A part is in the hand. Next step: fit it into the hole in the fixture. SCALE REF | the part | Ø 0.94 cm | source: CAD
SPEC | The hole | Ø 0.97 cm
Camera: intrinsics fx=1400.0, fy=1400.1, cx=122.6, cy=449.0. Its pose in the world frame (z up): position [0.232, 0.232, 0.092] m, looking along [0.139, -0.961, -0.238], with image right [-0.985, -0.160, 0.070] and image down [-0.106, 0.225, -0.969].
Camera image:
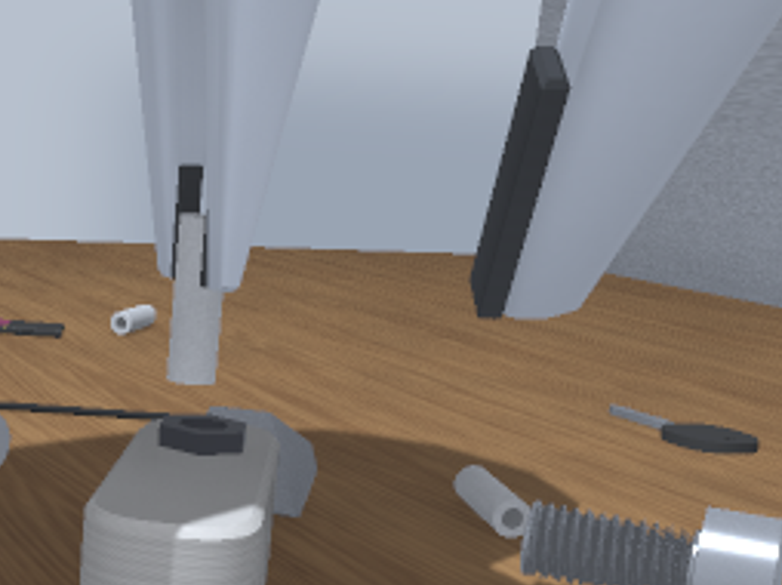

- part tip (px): (190, 380)
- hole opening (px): (203, 423)
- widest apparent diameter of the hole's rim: 50 px
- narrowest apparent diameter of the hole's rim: 11 px
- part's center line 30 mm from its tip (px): (204, 223)
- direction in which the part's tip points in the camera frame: [-0.07, 0.97, 0.24]
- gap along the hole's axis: 7.9 mm
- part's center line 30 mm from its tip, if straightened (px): (203, 223)
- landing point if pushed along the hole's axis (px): (187, 419)

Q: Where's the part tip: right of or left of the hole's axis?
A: left

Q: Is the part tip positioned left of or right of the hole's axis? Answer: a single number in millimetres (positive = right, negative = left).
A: -3.2

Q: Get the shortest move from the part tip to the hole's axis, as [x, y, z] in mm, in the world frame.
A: [-3.4, 2.1, 0.0]

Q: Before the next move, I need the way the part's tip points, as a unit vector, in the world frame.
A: [0.00, 0.00, -1.00]

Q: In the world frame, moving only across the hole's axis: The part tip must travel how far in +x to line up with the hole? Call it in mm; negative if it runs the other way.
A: -3.4

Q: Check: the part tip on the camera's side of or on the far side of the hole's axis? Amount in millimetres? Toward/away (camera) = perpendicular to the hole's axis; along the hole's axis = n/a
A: Can't tell exactly from this view: probably between 0.0 mm and 12.0 mm to the far side. I'd look again from closer, or from another side.
